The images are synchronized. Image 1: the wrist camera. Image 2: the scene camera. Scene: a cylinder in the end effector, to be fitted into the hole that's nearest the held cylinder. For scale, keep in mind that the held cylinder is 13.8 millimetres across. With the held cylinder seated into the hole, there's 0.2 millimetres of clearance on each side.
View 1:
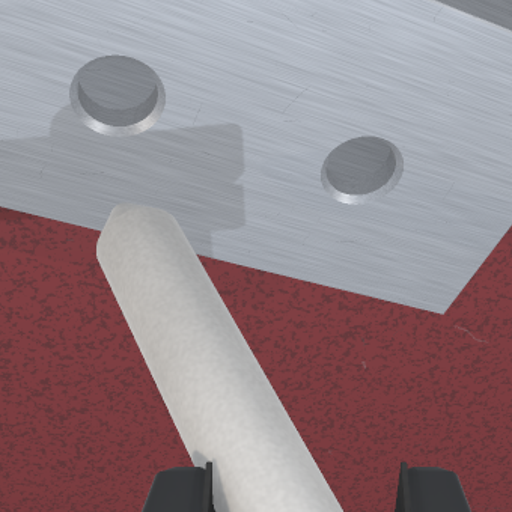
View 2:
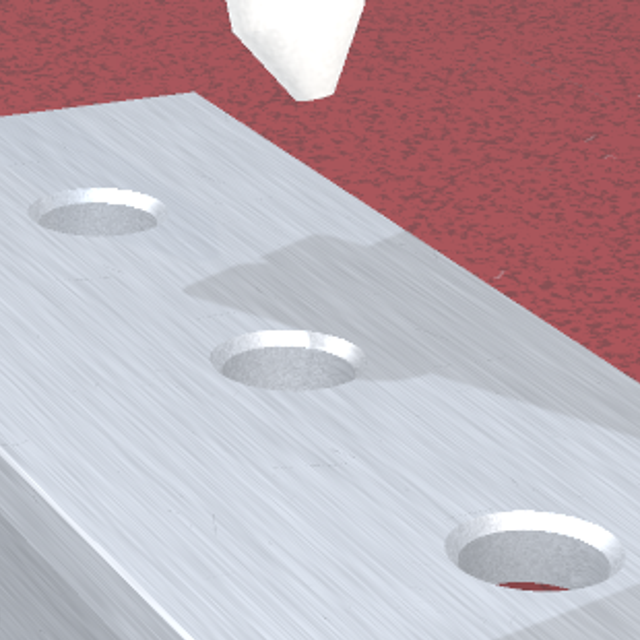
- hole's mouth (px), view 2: [289, 359]
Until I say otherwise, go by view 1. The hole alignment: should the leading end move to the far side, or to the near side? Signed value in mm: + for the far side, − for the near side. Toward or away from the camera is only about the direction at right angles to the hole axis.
-3.2
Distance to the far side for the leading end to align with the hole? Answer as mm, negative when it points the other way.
-3.2
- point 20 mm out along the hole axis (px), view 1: [119, 165]
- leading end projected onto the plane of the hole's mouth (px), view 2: [306, 350]
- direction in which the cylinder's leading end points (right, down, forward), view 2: [0.21, 0.93, 0.29]
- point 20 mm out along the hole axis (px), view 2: [294, 181]
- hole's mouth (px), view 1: [118, 97]
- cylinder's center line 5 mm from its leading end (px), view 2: [305, 48]
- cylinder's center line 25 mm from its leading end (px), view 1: [175, 312]
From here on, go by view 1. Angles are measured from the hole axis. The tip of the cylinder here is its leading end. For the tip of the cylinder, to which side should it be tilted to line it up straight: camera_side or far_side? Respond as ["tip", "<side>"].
["tip", "camera_side"]
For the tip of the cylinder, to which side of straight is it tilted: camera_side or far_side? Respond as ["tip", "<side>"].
["tip", "far_side"]
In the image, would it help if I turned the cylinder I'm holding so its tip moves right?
Yes
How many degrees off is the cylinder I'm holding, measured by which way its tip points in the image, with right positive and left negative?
-17°
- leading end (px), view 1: [123, 212]
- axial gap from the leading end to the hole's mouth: 28.2 mm
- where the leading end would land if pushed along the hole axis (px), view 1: [121, 112]
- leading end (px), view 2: [315, 96]
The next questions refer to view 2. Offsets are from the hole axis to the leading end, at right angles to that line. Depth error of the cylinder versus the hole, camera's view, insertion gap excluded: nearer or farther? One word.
farther
